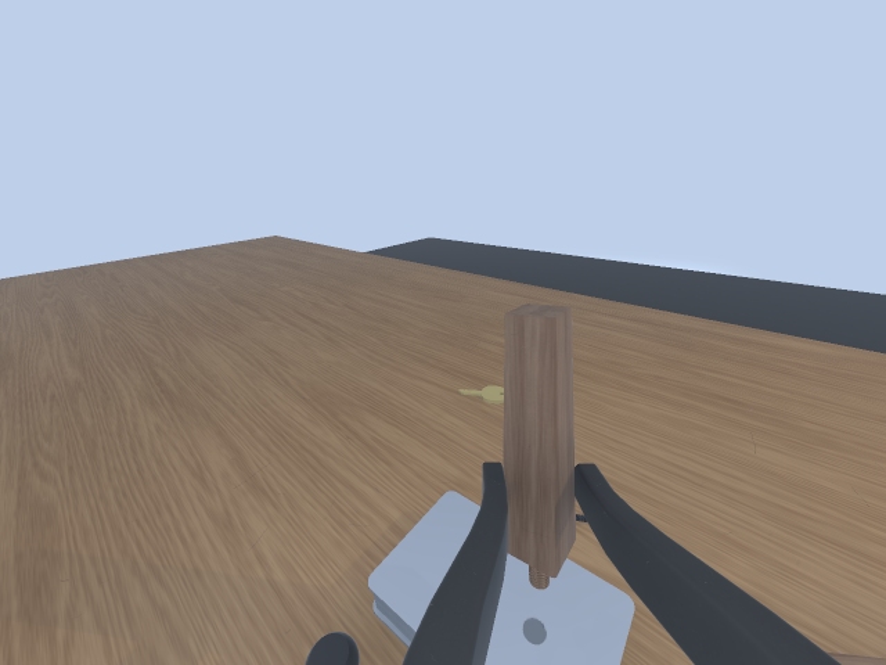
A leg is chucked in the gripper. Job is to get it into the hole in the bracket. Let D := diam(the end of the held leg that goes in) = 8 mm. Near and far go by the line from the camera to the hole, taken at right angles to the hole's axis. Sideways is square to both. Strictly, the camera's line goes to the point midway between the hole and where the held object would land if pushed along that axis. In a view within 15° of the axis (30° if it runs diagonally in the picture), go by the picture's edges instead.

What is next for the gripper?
Tilt the leg's top 5° right and 7° to the near side, pivoting on its lower end. Shift the leg 6.5 mm to the near side. Then guide it straight in.
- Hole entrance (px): (534, 630)
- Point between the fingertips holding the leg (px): (537, 477)
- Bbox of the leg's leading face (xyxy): [529, 572, 549, 590]
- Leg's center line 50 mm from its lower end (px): (539, 475)
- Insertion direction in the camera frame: [0.04, 0.91, 0.42]
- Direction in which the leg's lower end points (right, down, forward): [0.08, 0.96, 0.28]
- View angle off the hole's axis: 27°
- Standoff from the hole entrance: 22.0 mm
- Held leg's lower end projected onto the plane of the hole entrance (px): (535, 613)
